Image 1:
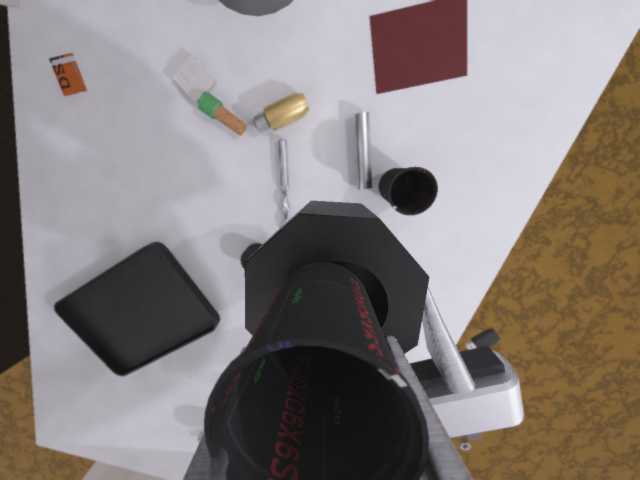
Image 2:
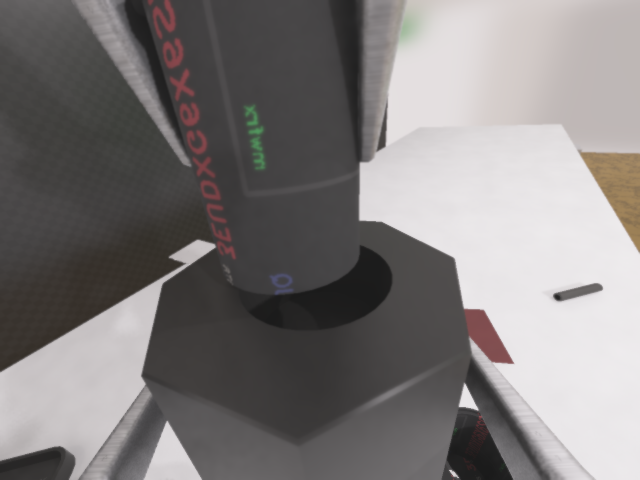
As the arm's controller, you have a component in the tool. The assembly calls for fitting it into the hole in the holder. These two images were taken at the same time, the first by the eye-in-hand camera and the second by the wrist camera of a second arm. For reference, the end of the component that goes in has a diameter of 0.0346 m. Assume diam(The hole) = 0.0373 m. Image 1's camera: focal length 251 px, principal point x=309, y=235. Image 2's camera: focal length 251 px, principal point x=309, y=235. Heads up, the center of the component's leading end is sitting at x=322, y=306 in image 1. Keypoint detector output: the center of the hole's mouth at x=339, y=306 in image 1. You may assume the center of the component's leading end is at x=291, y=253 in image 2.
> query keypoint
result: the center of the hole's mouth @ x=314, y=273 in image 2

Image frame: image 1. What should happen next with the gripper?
Shift the component 6.5 mm right and 2.2 mm away from the camera. Then slide it straight in.
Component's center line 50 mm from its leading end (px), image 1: x=312, y=433
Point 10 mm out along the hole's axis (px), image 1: x=340, y=320
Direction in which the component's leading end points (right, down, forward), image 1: [0.09, -0.19, 0.98]
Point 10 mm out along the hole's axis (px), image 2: x=310, y=237
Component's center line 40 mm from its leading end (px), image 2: x=266, y=73
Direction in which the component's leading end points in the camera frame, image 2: [0.10, 0.91, 0.40]
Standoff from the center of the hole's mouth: 3.9 mm
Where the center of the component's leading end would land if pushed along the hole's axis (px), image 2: x=293, y=266
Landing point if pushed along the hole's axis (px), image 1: x=322, y=301
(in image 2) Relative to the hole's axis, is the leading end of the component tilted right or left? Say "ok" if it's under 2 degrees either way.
ok
